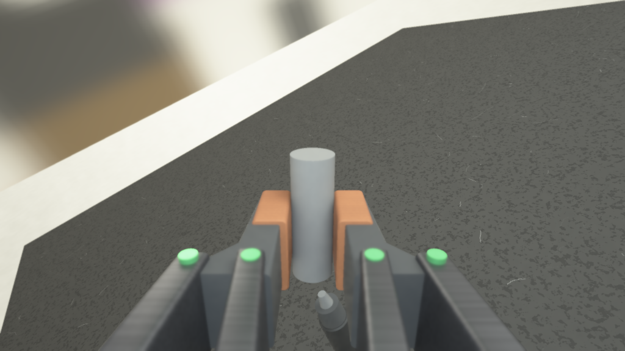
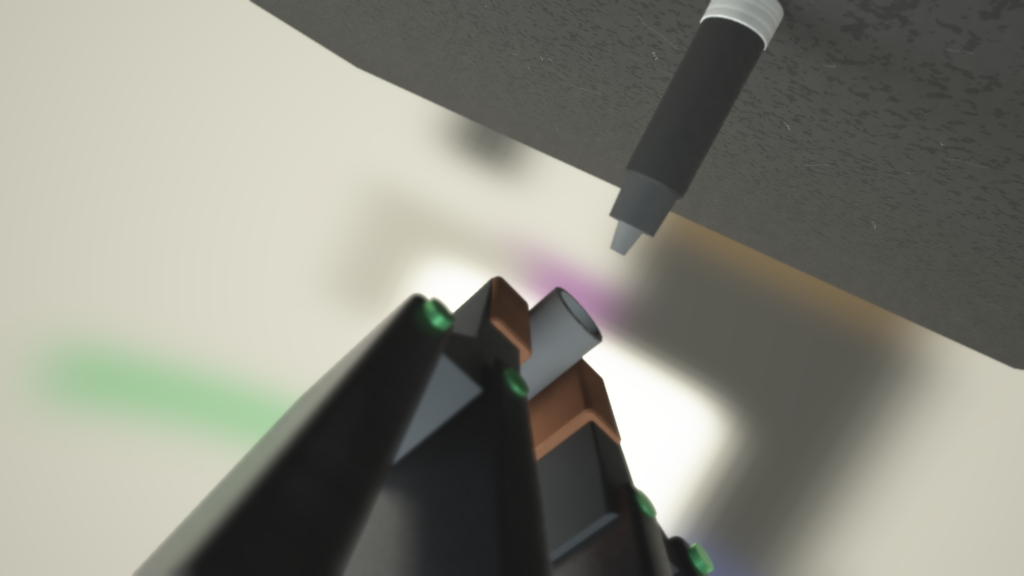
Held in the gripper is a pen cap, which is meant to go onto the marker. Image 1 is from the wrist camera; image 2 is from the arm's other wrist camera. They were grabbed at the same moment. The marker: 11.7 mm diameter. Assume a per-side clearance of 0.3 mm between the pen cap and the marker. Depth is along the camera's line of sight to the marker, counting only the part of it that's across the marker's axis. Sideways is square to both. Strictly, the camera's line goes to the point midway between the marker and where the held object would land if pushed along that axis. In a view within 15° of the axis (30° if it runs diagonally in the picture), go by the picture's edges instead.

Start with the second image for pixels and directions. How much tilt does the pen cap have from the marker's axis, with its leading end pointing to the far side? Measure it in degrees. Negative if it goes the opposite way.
-3
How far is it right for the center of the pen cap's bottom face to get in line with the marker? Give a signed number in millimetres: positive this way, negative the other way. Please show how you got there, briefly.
Leading end at (580, 313), marker at (617, 252)
Gap along the axis ≈ 15.2 mm
Pushed straight on, it lands at (613, 250)
Its miss has a component of 4.0 px left
Scale that way ≈ 4.73 px/mm
Offset = 4.0 / 4.73 = 0.8 mm
=> +0.8
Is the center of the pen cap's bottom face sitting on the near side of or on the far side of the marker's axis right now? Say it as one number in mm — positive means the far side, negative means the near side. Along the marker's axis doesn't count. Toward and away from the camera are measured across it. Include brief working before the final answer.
The second image: leading end at (580, 313), marker at (617, 252)
The first image: leading end at (312, 270), marker at (321, 293)
Let g be the gap along the axis, d the offset away from the second image's camera, and s the offset to the right in the second image
s ≈ -0.8 mm
In the second image it looks 15.2 mm out along the axis: 1.0 g - 0.01 d = 15.2
In the first image it looks 9.1 mm out along the axis: 0.68 g + 0.73 d = 9.1
Solving: g = 15.2 mm, d = -1.7 mm
=> -1.7
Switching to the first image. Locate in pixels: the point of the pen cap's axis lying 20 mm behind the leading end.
(312, 225)
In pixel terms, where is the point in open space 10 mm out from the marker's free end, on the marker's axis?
(313, 277)
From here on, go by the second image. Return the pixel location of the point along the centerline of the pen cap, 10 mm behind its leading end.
(545, 341)
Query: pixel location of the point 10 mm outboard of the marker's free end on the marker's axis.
(595, 293)
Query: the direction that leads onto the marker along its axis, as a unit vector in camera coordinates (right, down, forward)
[0.45, -0.88, -0.15]
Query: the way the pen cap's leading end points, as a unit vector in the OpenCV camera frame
[0.73, -0.64, -0.24]
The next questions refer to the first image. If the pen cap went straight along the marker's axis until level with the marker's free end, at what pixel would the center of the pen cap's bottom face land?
(324, 295)
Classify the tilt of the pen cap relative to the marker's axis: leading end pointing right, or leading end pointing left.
Left
